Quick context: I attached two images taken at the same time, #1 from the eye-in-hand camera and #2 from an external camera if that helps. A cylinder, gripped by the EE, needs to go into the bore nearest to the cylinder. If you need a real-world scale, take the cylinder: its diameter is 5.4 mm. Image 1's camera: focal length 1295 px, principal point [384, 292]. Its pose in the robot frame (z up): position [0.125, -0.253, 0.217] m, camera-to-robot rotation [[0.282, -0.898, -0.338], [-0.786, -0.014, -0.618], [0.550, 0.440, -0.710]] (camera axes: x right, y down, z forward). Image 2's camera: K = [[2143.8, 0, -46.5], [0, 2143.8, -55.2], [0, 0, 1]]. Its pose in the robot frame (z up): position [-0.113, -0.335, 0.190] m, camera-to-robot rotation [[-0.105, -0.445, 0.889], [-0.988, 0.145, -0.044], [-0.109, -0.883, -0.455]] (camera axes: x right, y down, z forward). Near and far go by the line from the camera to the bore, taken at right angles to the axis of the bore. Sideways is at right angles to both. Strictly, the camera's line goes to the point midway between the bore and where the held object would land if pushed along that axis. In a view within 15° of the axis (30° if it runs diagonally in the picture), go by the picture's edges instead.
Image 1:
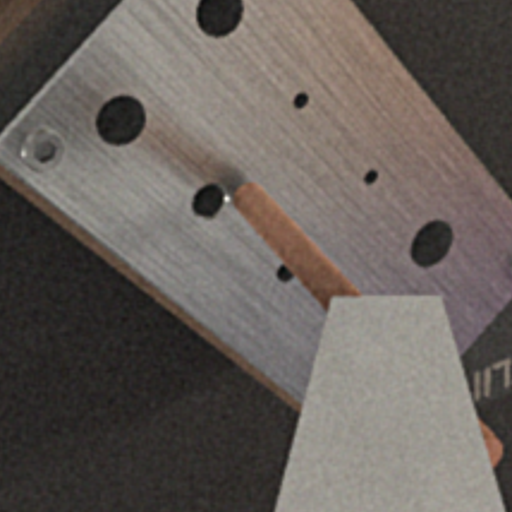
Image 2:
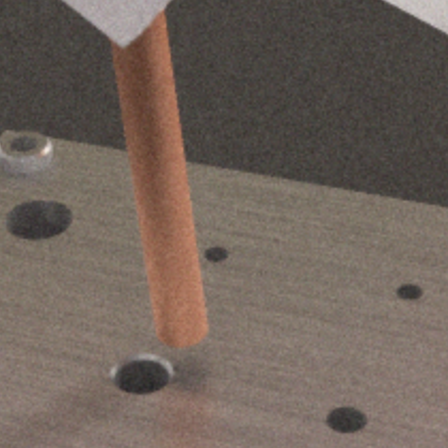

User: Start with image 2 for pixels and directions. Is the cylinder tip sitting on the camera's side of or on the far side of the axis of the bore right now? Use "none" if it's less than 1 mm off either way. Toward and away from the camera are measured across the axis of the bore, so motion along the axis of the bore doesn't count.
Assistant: far side
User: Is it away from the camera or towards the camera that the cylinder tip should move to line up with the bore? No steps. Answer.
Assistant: towards
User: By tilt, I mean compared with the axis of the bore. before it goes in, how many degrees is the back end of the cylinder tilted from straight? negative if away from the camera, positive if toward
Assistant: +4°
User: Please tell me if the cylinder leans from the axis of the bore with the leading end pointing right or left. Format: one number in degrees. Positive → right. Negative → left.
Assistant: 3
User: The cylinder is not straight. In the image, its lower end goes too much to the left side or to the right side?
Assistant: right
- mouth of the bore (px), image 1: [210, 201]
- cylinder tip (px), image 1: [248, 197]
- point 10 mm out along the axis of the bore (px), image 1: [239, 227]
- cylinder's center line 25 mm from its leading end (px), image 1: [318, 274]
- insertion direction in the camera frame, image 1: [-0.55, -0.44, 0.71]
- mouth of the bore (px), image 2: [141, 373]
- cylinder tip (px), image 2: [181, 329]
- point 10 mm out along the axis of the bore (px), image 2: [134, 294]
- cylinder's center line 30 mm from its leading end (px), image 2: [147, 94]
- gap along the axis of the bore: 3.0 mm
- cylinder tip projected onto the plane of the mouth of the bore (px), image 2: [183, 352]
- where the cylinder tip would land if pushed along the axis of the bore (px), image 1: [239, 190]
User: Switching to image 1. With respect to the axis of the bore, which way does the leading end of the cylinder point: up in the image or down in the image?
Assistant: up
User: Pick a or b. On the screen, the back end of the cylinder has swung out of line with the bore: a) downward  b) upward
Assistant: a
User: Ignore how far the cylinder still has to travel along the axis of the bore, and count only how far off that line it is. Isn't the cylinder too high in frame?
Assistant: Yes
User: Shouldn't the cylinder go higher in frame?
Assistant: No
